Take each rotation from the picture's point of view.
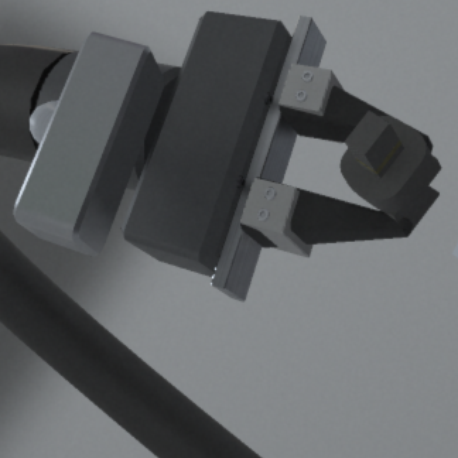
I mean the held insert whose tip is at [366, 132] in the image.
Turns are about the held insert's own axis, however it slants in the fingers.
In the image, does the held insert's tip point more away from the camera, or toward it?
Toward
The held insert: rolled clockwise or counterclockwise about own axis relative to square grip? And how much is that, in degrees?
22 degrees clockwise
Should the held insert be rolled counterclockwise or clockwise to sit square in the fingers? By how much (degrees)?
22 degrees counterclockwise
